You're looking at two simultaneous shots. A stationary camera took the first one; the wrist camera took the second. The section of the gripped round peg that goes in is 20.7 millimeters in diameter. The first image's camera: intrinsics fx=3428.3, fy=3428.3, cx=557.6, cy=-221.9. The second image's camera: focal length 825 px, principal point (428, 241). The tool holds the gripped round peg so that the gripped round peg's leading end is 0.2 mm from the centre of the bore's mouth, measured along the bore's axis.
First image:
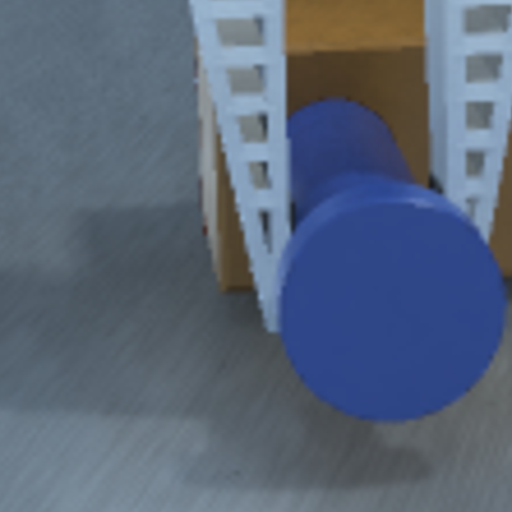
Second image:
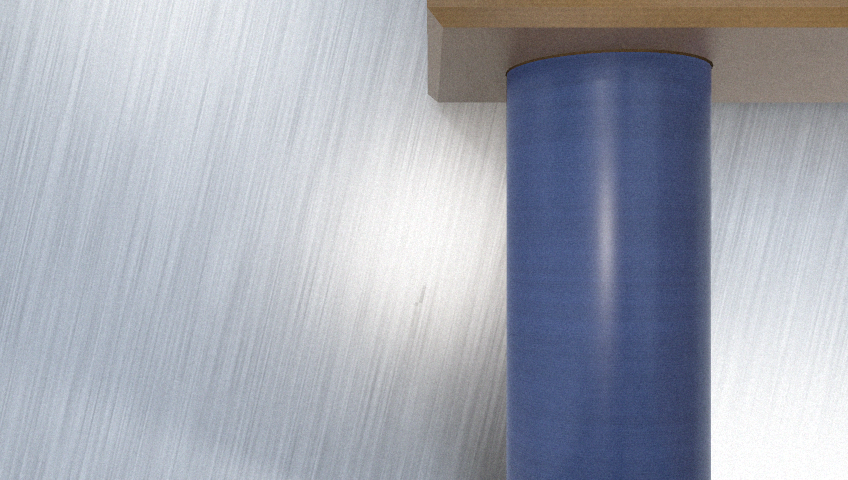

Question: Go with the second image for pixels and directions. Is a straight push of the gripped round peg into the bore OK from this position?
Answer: Yes. It's lined up and straight, so push it straight in.
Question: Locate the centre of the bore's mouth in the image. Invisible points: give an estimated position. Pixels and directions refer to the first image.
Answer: (333, 163)
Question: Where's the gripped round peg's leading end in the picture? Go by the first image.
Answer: (333, 163)
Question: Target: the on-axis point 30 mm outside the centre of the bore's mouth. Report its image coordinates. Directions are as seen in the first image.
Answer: (349, 201)
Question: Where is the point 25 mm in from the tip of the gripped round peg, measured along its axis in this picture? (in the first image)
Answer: (346, 196)
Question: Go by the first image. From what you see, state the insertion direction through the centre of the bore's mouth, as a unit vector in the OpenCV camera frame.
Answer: [-0.14, -0.08, 0.99]
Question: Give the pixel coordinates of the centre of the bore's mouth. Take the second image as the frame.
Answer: (606, 72)
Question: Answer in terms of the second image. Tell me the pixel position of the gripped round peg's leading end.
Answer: (606, 74)
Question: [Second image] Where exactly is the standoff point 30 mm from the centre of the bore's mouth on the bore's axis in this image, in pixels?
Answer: (606, 360)
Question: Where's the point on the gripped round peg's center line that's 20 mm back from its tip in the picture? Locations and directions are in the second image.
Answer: (606, 266)
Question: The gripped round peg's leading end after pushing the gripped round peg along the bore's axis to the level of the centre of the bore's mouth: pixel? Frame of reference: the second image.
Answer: (606, 72)
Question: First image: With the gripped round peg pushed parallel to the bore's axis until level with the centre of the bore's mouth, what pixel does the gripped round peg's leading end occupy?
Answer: (333, 163)
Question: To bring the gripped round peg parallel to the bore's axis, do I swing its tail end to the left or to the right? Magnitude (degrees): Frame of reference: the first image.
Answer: 0.0 degrees
